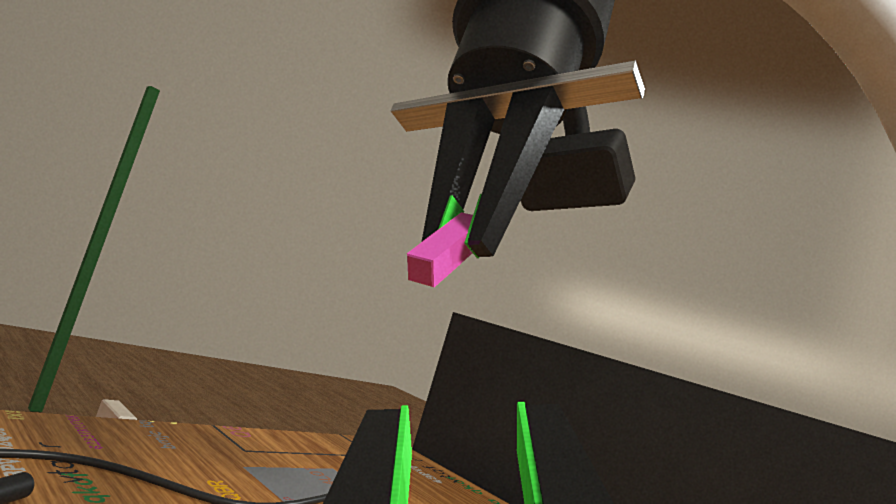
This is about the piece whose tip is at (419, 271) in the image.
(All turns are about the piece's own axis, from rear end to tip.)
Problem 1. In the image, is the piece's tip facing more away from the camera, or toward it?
Toward

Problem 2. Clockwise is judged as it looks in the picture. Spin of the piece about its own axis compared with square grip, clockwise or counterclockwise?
Clockwise
